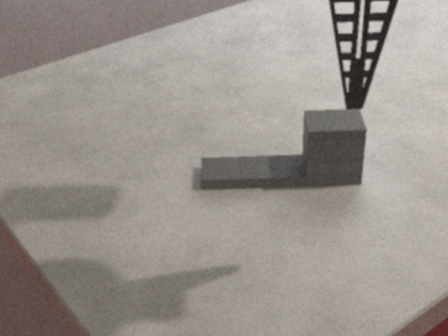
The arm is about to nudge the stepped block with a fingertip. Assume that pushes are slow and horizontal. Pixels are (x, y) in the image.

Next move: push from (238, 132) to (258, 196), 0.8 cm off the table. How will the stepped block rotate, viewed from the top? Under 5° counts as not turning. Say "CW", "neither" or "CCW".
CCW
